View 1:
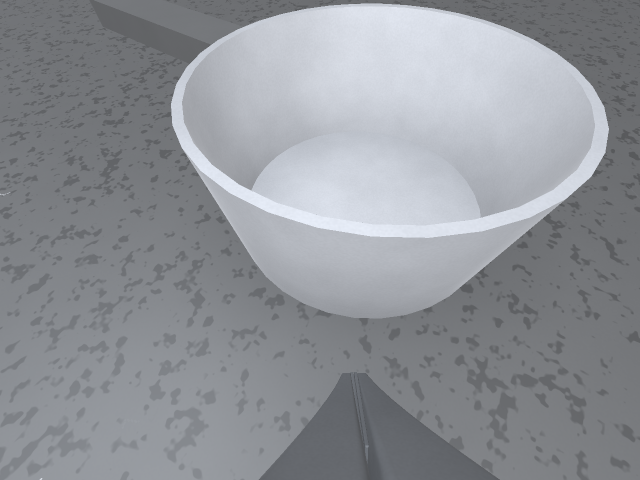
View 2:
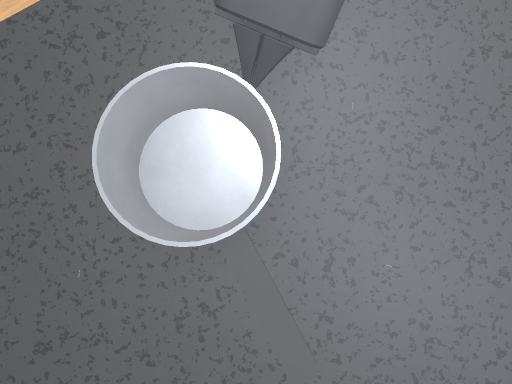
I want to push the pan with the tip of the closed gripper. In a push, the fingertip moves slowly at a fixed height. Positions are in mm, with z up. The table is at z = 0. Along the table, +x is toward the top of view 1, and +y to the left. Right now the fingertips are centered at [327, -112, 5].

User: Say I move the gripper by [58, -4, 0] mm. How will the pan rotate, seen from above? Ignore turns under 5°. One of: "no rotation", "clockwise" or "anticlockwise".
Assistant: no rotation

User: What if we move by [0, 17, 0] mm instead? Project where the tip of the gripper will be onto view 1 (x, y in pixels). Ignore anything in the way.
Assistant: [305, 383]

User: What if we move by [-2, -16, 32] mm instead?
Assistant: [423, 365]

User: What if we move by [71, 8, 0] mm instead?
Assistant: [327, 226]

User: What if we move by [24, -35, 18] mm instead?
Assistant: [453, 298]
